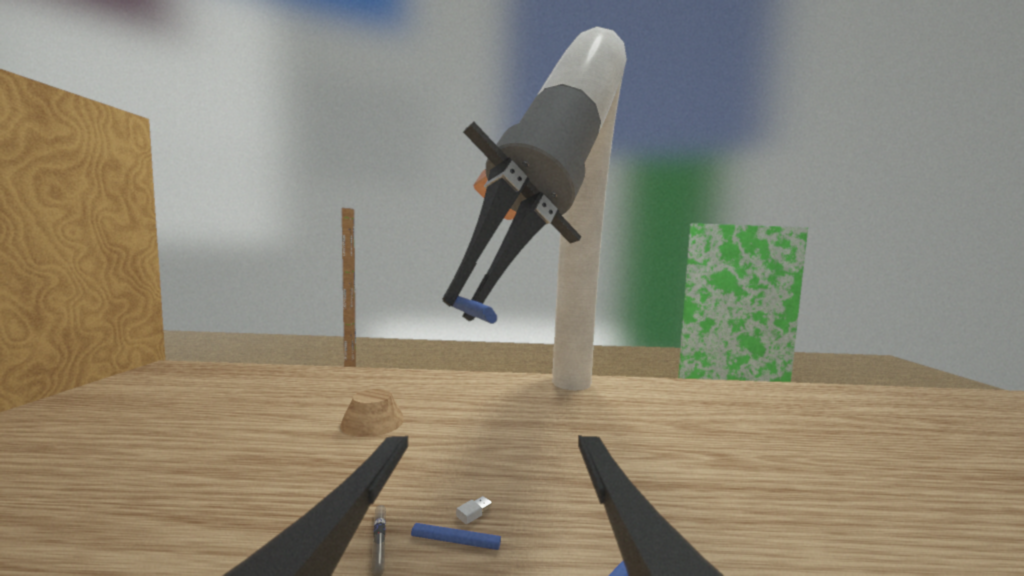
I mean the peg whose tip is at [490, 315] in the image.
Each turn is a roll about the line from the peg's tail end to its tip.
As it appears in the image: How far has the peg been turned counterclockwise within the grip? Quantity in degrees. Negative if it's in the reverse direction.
-17
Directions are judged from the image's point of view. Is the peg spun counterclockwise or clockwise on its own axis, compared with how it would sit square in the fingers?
Clockwise
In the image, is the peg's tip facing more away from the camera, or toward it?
Toward
